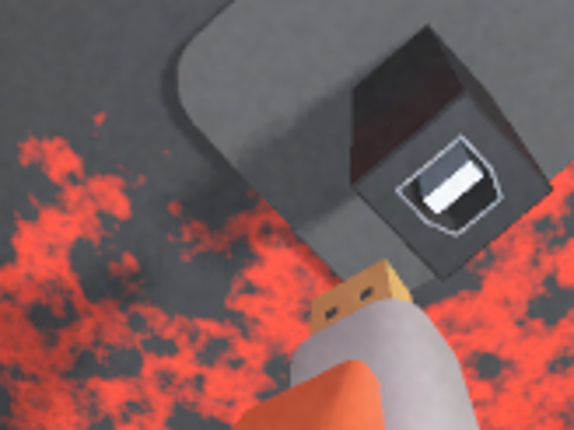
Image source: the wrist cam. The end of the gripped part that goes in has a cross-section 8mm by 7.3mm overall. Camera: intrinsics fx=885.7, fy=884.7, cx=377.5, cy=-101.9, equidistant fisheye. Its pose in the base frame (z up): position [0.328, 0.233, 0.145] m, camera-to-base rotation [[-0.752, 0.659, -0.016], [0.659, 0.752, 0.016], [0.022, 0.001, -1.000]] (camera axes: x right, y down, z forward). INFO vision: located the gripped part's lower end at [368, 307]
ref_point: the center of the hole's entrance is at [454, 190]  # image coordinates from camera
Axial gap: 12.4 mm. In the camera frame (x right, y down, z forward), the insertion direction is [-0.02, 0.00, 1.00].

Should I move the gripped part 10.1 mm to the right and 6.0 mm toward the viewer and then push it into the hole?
Not yet. Swing the gripped part's back end 2° to the left, pivoting on its leading end. Turn it 9° anticlockwise, as seen from its back end. Then make that move, and push it straight in.
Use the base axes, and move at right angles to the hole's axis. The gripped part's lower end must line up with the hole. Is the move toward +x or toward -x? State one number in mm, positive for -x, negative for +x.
11.7
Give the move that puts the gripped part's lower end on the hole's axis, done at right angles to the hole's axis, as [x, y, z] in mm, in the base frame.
[-11.7, 0.4, 0.0]
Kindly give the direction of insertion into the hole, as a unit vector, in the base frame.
[0.00, 0.00, -1.00]
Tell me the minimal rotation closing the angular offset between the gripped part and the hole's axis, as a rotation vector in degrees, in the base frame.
[0, 3, 0]
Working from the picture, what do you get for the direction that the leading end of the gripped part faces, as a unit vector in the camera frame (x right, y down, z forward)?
[-0.05, 0.03, 1.00]
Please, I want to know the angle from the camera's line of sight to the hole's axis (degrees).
20°
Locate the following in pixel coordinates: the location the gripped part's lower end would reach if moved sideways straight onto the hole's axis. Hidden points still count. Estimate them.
[468, 233]
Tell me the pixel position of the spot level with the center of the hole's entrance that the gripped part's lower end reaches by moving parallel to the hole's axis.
[367, 256]
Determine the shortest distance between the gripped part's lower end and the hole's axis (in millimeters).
11.7 mm
